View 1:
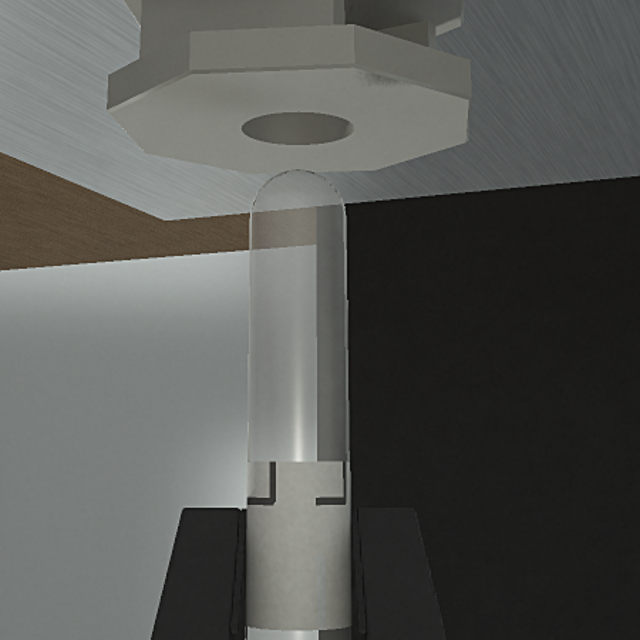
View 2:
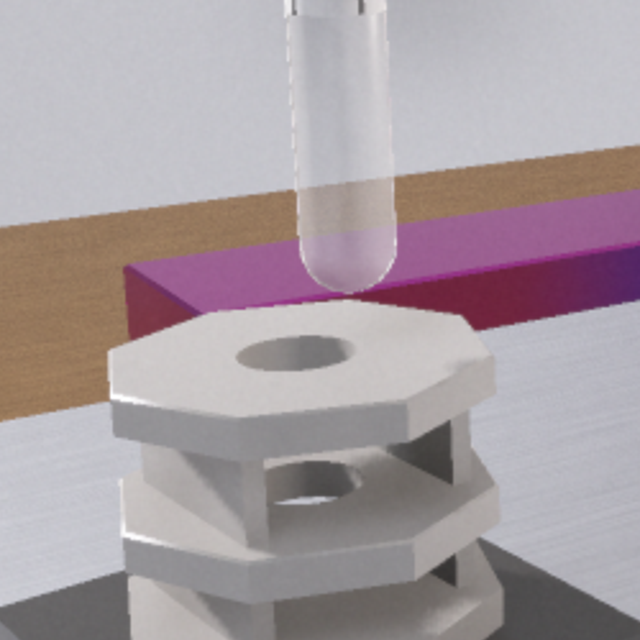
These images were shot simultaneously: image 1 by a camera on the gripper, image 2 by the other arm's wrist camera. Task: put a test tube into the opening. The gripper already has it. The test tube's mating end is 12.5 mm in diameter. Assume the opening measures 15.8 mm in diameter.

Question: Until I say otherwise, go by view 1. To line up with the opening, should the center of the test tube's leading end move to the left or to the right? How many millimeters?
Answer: 0 mm
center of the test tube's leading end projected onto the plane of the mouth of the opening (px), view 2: (353, 349)

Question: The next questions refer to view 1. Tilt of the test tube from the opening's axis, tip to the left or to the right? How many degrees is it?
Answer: 0°
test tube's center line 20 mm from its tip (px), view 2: (342, 140)
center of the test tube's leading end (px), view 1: (297, 171)
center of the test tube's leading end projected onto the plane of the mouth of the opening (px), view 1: (297, 113)
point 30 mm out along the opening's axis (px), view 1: (298, 347)
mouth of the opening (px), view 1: (298, 129)
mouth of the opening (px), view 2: (297, 353)
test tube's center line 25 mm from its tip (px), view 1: (298, 365)
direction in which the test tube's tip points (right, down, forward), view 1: [0.00, -0.96, 0.29]
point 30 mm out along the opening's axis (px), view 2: (283, 128)
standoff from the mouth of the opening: 8 mm
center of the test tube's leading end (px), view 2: (350, 290)

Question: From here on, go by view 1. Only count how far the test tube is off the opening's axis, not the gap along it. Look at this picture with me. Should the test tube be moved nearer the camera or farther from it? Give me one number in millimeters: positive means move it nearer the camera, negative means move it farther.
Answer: -7 mm

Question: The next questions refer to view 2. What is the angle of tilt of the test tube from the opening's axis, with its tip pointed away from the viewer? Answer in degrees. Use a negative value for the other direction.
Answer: 0

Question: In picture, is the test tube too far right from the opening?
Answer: Yes

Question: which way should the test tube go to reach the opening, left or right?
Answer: left
